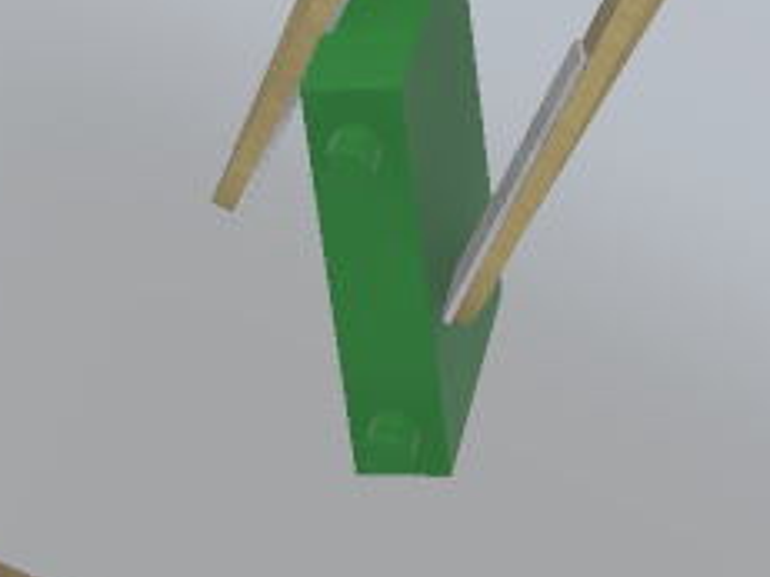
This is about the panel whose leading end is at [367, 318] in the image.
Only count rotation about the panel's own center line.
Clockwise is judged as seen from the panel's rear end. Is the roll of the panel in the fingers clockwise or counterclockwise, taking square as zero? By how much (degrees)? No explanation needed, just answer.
32 deg clockwise
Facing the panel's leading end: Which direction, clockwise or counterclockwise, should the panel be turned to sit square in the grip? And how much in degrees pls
32 deg clockwise
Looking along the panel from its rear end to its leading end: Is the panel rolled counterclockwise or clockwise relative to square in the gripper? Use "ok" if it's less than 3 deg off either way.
clockwise
